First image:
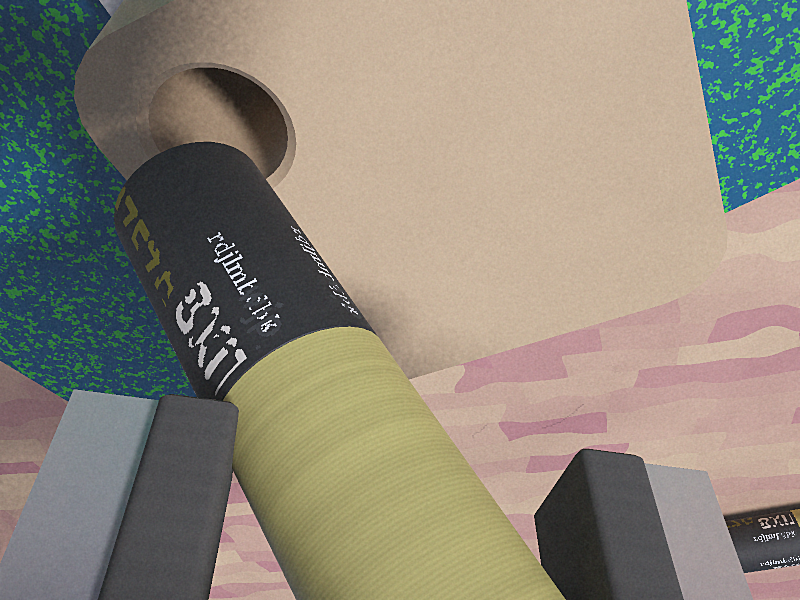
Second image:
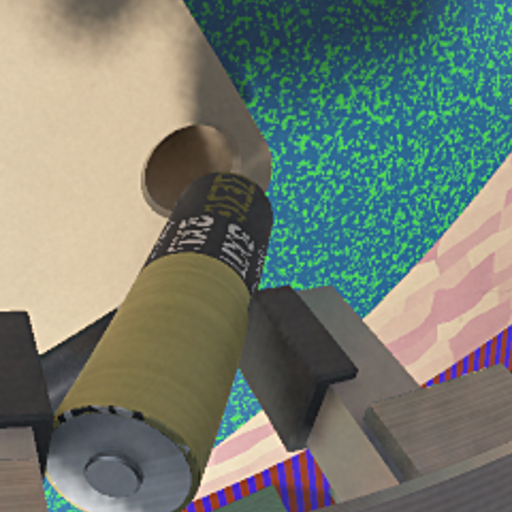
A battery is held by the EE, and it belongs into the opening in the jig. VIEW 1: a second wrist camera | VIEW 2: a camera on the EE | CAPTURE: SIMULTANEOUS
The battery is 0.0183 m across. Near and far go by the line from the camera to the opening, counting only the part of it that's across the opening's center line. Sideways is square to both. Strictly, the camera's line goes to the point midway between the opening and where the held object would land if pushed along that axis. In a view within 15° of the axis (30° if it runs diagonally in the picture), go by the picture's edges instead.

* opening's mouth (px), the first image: (217, 137)
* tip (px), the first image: (191, 204)
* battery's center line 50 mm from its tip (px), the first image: (407, 565)
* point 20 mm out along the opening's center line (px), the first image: (186, 225)
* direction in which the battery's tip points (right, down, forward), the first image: [-0.52, -0.67, 0.53]
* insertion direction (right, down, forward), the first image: [0.00, -0.69, 0.72]
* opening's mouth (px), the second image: (191, 172)
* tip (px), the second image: (224, 217)
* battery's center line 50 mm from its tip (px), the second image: (154, 389)
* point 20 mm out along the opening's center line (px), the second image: (230, 218)
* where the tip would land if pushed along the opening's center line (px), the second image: (190, 177)
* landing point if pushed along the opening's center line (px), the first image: (217, 129)
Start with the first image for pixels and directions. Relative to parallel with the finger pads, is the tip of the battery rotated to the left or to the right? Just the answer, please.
left
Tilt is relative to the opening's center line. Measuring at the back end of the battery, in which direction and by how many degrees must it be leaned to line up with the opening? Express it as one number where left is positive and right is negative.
+31.1°
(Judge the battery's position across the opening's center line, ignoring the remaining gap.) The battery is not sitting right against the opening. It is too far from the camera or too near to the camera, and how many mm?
Too near to the camera, by 1.1 mm.
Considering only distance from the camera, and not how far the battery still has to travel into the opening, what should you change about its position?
Move it farther from the camera
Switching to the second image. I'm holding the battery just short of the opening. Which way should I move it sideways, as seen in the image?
Right.
